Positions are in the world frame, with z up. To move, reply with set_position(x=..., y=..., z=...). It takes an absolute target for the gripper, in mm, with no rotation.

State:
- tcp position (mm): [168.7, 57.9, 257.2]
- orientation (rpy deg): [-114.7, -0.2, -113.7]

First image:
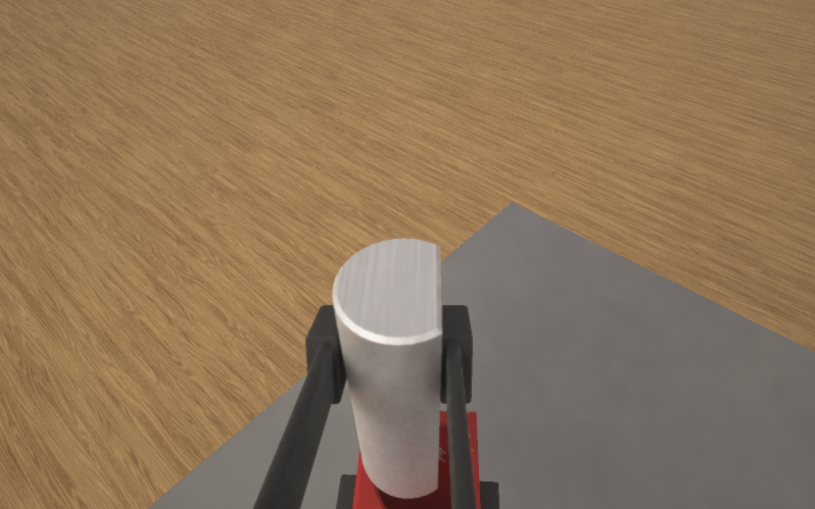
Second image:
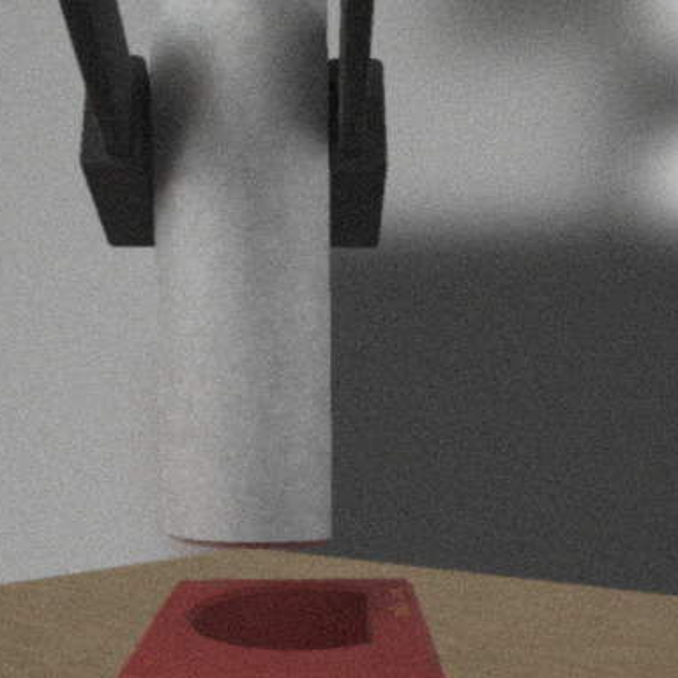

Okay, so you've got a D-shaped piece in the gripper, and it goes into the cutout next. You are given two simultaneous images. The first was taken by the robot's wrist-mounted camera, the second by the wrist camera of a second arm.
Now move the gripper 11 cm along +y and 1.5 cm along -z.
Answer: set_position(x=168.7, y=167.9, z=242.2)
